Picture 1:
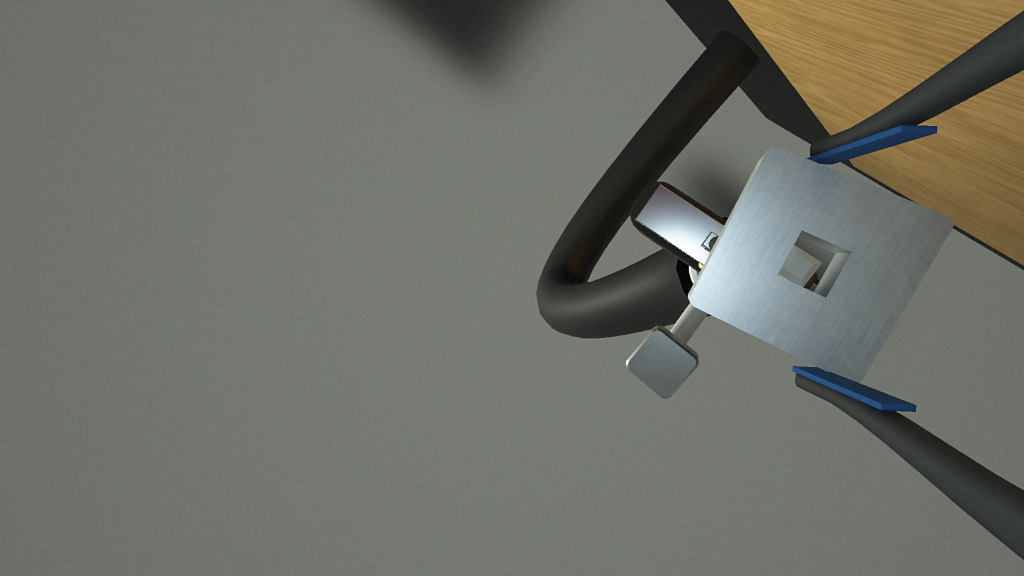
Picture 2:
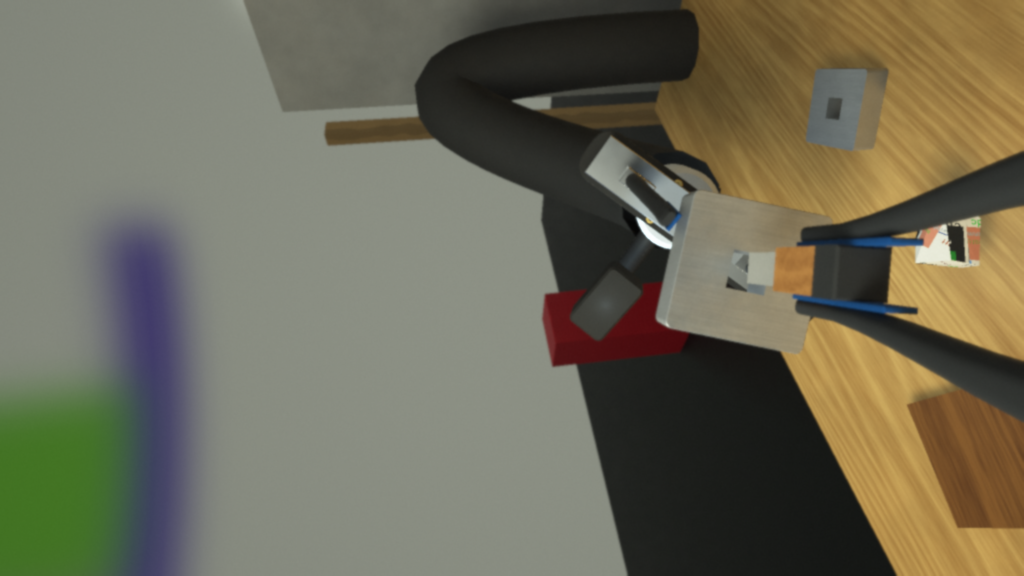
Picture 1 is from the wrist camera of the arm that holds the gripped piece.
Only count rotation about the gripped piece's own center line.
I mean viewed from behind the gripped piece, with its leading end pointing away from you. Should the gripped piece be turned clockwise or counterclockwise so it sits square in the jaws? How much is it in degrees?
24 degrees counterclockwise

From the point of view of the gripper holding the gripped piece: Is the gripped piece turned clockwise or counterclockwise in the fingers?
clockwise

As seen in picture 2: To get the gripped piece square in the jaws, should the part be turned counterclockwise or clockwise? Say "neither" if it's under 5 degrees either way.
clockwise

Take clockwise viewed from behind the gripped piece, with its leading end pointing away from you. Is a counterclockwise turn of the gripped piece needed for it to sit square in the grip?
yes
